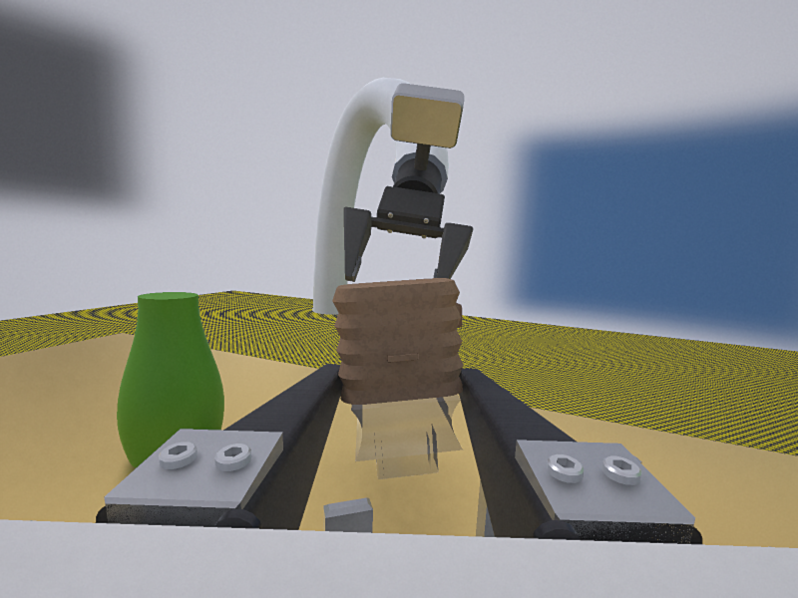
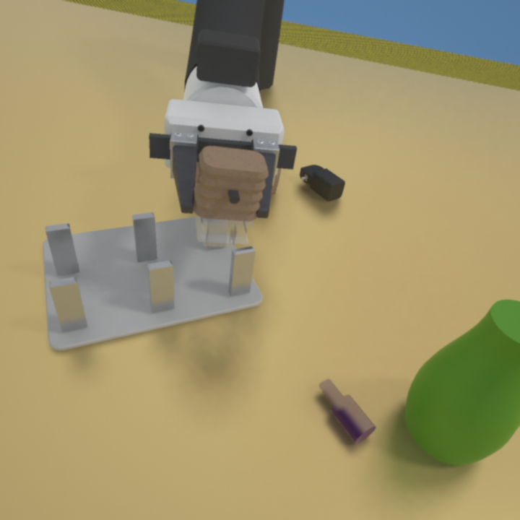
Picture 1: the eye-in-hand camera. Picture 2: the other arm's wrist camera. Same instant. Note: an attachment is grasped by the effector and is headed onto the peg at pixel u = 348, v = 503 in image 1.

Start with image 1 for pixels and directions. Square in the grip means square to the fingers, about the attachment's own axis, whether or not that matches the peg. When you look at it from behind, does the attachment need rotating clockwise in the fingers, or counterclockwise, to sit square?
clockwise
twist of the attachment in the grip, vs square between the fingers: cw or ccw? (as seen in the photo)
ccw
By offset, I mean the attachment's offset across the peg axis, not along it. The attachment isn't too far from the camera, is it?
Yes, it is.
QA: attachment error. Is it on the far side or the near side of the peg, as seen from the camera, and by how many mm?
Far side, 4.7 mm
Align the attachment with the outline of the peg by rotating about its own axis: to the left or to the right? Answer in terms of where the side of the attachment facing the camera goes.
right
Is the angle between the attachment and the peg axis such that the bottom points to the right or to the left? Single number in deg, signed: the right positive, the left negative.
+6
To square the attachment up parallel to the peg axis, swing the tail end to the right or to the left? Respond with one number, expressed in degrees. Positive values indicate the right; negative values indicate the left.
+6
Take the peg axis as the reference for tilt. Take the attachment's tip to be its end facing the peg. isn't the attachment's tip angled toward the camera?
yes
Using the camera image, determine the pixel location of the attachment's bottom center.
[406, 468]
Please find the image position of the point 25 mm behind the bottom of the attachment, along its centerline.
[401, 393]
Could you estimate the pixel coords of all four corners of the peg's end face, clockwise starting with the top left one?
[328, 504], [366, 497], [368, 503], [329, 510]
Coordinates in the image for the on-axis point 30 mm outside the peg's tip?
[350, 412]
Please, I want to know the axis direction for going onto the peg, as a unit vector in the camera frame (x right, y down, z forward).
[-0.04, 0.99, 0.14]
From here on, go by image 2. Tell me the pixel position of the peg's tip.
[244, 248]
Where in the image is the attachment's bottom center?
[217, 241]
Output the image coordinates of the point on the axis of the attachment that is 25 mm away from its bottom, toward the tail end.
[224, 210]
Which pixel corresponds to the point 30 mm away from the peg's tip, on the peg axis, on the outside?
[248, 211]
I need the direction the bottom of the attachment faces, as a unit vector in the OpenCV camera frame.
[-0.22, 0.72, 0.66]
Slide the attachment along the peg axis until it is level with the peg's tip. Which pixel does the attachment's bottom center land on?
[217, 253]
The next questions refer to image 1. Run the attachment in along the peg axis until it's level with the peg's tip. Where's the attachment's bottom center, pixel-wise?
[405, 494]
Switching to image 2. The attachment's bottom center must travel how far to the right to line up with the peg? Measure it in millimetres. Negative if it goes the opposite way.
+17.2
